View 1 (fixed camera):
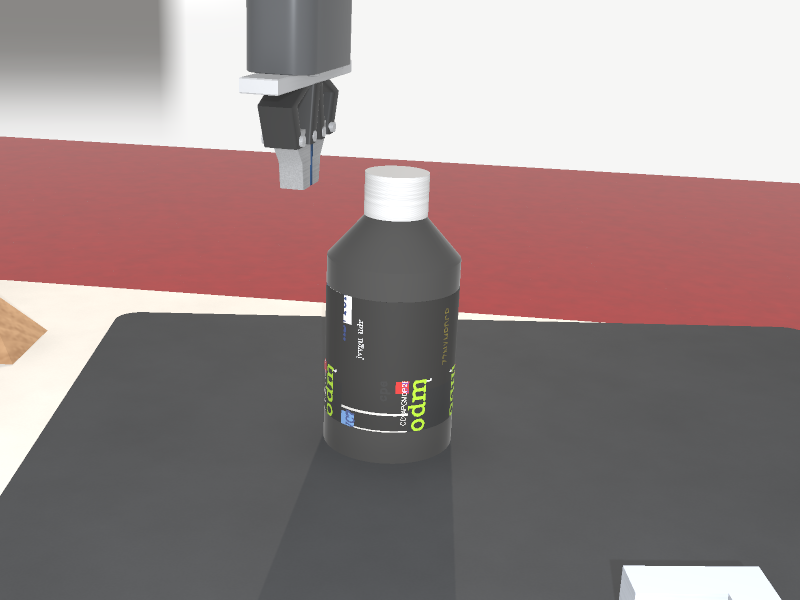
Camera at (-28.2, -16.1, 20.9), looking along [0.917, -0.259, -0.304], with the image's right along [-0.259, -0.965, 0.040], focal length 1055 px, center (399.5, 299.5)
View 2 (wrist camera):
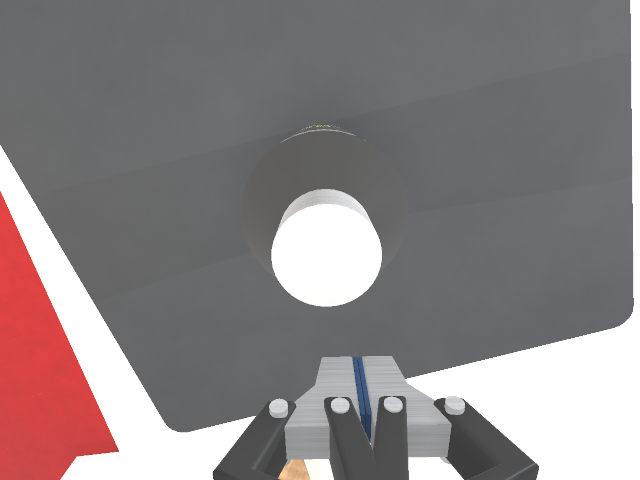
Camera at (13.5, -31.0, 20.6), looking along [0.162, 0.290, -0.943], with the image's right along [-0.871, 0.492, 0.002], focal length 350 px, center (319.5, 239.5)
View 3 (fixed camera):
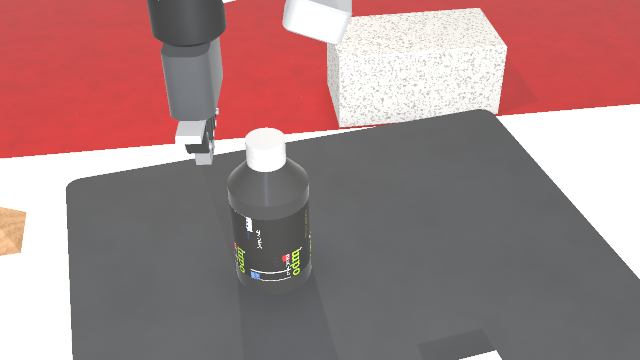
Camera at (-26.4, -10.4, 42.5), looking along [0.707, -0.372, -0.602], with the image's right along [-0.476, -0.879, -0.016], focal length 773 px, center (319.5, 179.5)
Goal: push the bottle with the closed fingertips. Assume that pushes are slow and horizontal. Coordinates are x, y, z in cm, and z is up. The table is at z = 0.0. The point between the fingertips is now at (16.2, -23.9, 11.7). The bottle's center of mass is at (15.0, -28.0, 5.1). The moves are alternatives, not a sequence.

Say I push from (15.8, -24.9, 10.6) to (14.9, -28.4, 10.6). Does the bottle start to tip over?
Yes.

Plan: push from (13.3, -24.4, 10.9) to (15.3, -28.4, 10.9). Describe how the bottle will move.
It starts to tip over.

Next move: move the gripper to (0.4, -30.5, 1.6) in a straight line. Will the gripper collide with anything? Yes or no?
Yes
